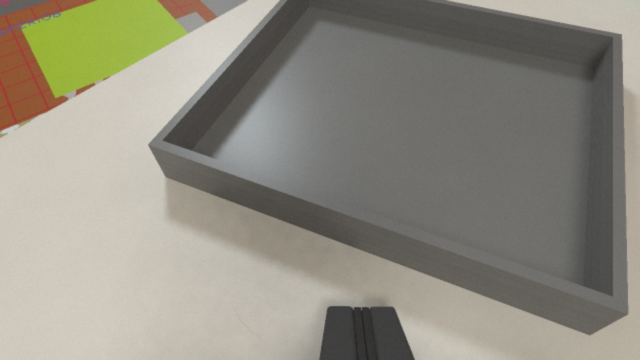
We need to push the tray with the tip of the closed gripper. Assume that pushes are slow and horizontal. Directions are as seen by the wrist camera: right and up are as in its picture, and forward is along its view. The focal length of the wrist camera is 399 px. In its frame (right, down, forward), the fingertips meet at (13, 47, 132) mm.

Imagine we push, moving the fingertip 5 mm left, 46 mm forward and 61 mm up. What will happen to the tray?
It slides, and turns clockwise by about 10° (seen from above).

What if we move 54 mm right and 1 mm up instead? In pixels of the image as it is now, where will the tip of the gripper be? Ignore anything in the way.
(523, 319)

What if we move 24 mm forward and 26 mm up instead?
(354, 234)

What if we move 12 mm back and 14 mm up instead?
(364, 289)
